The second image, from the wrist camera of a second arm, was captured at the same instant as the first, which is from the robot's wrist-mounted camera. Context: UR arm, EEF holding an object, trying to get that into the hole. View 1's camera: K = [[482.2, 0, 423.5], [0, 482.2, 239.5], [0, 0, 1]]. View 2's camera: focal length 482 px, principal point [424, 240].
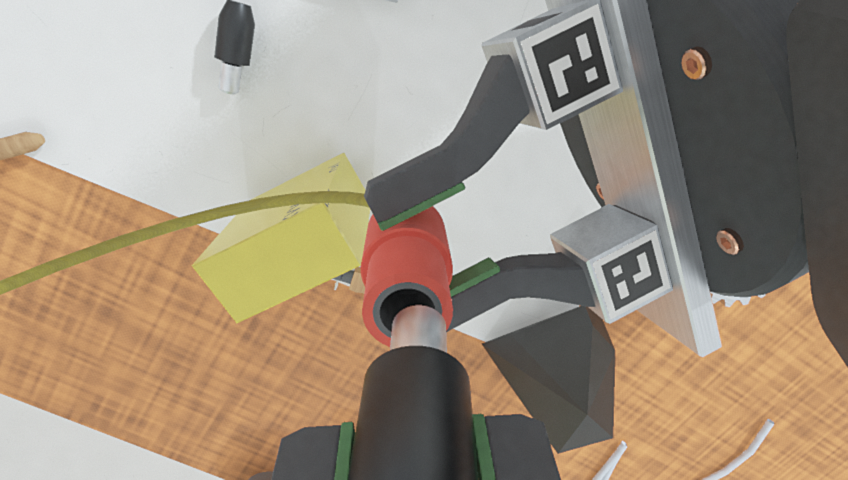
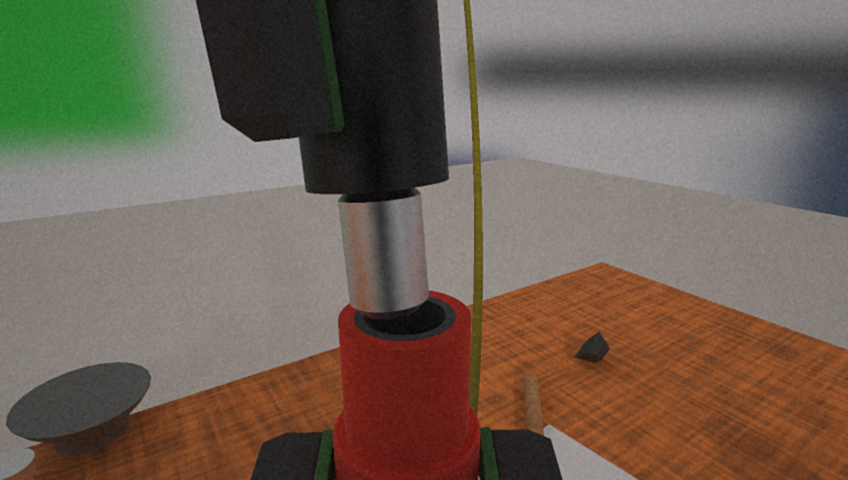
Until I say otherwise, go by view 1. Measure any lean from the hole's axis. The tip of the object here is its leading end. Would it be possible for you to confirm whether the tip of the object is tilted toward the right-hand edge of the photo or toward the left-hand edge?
It is tilted toward the right-hand edge.
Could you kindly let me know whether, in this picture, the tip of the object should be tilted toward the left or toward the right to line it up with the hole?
The tip should be tilted toward the left.
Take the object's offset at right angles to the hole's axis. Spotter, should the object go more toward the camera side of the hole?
Yes
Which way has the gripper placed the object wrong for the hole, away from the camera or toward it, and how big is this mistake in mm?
Away from the camera, 0.9 mm.
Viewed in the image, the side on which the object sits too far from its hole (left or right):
Right
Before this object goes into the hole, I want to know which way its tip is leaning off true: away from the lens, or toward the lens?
Toward the lens
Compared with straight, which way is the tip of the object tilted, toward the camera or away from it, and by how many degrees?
Toward the camera, 5.9°
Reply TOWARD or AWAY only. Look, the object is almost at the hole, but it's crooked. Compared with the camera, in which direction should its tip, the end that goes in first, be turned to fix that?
AWAY
